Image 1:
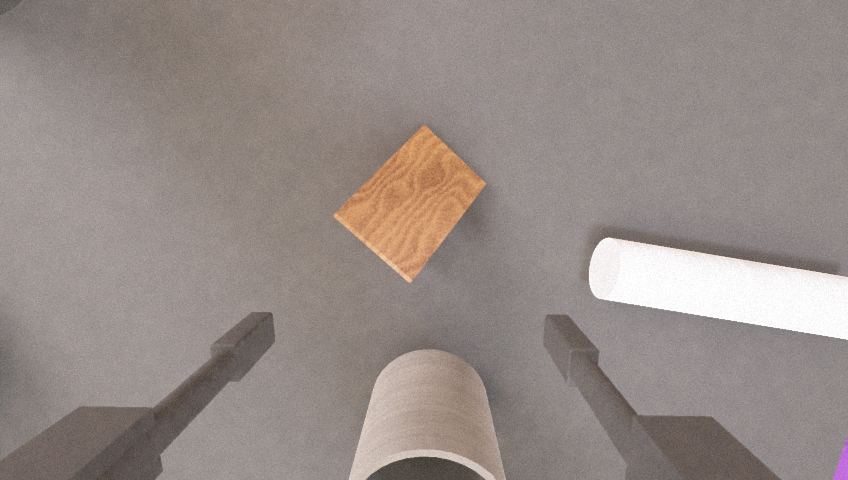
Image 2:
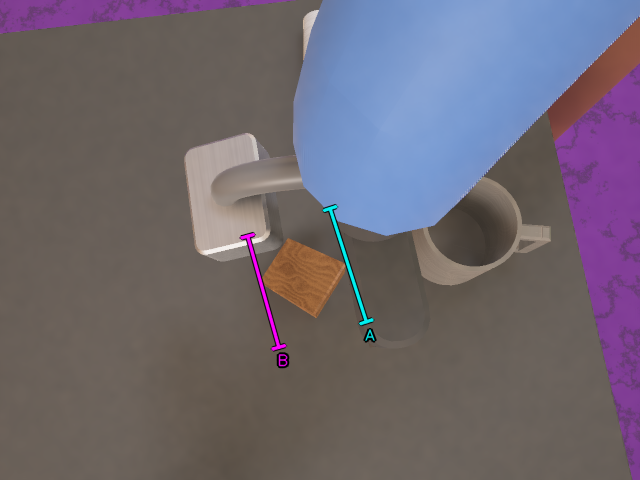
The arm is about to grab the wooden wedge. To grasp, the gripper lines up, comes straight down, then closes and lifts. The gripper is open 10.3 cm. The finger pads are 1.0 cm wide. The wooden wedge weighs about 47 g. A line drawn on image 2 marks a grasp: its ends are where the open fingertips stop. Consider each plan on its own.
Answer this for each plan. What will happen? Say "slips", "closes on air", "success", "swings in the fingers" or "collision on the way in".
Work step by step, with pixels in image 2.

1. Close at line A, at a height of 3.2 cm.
Open fingertips: [330, 208] and [366, 321]
Way in: clear.
The fingers overlap it by 1.7 cm from their tips.
They meet a corner or a slope.
That's too steep for friction to hold.
Answer: slips

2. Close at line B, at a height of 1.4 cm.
Open fingertips: [247, 236] and [278, 347]
Way in: clear.
Between the pads: nothing. They close 0.3 cm to the side of it.
Answer: closes on air
